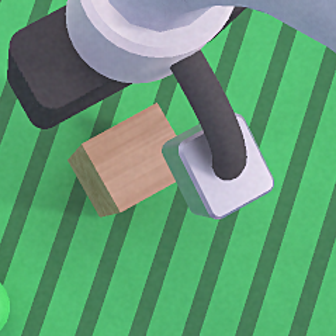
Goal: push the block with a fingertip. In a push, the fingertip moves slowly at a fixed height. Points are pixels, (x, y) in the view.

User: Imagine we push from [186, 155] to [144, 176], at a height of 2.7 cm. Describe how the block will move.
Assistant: It slides, and turns clockwise by about 15° (seen from above).
